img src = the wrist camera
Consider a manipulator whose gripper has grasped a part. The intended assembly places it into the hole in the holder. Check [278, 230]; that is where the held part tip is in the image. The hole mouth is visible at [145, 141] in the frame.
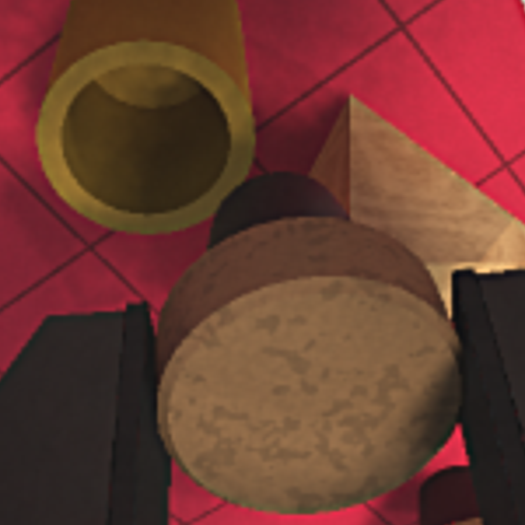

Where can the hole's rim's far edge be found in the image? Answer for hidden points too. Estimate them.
[151, 214]
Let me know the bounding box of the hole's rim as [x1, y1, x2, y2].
[61, 64, 230, 214]
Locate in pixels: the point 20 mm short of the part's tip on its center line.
[300, 336]
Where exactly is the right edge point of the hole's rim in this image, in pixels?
[230, 138]
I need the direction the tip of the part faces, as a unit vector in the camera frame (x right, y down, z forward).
[-0.09, -0.39, 0.92]
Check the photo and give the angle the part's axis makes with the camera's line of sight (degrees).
32
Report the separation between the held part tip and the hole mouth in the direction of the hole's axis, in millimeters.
13
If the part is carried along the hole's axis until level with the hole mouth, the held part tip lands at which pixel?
[269, 172]
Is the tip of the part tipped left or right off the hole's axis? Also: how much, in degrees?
2° left
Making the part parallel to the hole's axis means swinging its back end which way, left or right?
Left
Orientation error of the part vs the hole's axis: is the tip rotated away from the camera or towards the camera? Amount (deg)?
1° away
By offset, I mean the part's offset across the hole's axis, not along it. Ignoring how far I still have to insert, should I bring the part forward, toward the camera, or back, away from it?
I should bring it forward.
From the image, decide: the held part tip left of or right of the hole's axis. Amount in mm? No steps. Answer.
15 mm right
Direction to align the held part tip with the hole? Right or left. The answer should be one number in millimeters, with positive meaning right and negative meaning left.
-15
